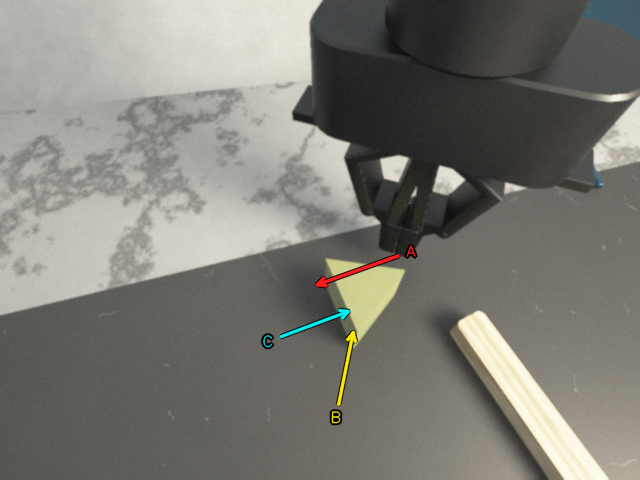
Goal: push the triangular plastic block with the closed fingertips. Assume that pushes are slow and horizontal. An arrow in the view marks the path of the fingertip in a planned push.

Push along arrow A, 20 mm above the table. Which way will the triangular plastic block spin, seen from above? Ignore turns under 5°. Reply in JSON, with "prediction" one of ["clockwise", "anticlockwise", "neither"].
{"prediction": "anticlockwise"}
